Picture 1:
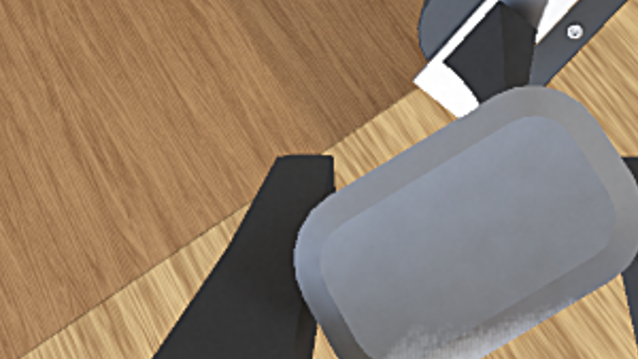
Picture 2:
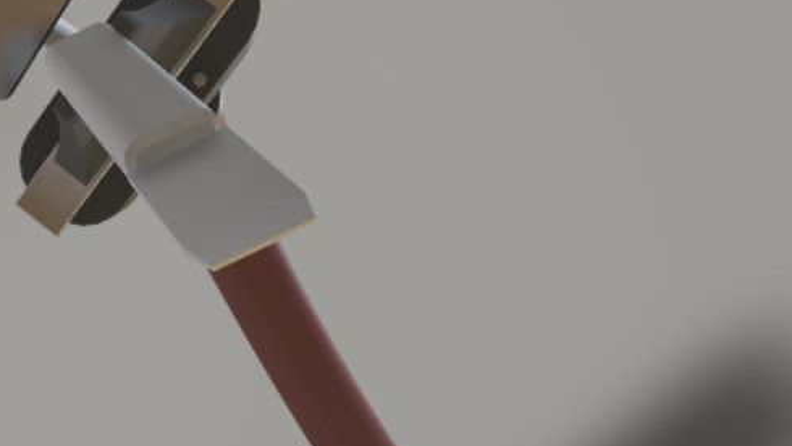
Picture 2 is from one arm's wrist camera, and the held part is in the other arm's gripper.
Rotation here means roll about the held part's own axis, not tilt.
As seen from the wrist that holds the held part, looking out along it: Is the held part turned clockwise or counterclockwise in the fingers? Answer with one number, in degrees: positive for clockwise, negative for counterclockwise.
-31
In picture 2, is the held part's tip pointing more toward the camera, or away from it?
Toward
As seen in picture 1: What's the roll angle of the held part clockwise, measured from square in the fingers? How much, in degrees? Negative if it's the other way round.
-31
